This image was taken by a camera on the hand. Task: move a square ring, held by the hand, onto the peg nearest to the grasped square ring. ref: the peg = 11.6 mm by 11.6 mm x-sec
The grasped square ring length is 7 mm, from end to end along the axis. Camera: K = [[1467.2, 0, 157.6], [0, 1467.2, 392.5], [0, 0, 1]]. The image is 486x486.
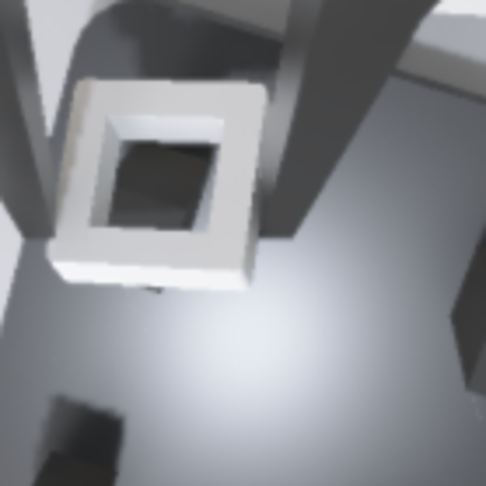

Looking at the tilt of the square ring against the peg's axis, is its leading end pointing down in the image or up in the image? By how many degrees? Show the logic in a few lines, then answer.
Leading end at [168, 195]
10 mm back along its center line: [149, 159]
If it were straight, that would be at [158, 212]
The difference has a component of 49.0 px up in the image
At about 8.77 px/mm, that's 49.0 / 8.77 = 5.6 mm
Its back end leans asin(5.6 / 10) = 34° that way, so its leading end points down in the image
Answer: down, 34 degrees

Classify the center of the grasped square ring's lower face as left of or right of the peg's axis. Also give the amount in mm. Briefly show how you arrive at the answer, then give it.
Leading end at [168, 195], peg at [130, 238]
Gap along the axis ≈ 9.8 mm
Pushed straight on, it lands at [178, 180]
Its miss has a component of 47.8 px right
Scale that way ≈ 7.81 px/mm
Offset = 47.8 / 7.81 = 6.1 mm
Answer: right, 6.1 mm

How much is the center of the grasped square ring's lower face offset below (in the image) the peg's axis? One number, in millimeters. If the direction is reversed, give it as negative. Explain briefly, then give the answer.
Leading end at [168, 195], peg at [130, 238]
Gap along the axis ≈ 9.8 mm
Pushed straight on, it lands at [178, 180]
Its miss has a component of 59.0 px up in the image
Scale that way ≈ 7.78 px/mm
Offset = 59.0 / 7.78 = 7.6 mm
Answer: -7.6

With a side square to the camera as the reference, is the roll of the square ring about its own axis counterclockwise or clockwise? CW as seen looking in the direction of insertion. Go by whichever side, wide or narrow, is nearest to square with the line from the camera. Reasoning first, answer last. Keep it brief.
Across its leading end, its midline runs from [76, 191] to [264, 199]
Square to the camera, that would run from [84, 242] to [254, 147]
So it's rolled about 35° clockwise
Answer: clockwise

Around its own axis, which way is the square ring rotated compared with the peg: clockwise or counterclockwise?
counterclockwise

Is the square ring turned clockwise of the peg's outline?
No.

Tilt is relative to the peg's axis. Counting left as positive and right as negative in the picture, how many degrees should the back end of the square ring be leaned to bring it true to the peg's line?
-7°

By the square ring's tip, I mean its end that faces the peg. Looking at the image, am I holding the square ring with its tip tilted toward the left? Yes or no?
No

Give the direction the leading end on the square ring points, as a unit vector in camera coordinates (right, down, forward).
[0.23, 0.28, 0.93]

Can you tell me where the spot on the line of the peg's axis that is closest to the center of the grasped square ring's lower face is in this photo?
[118, 256]
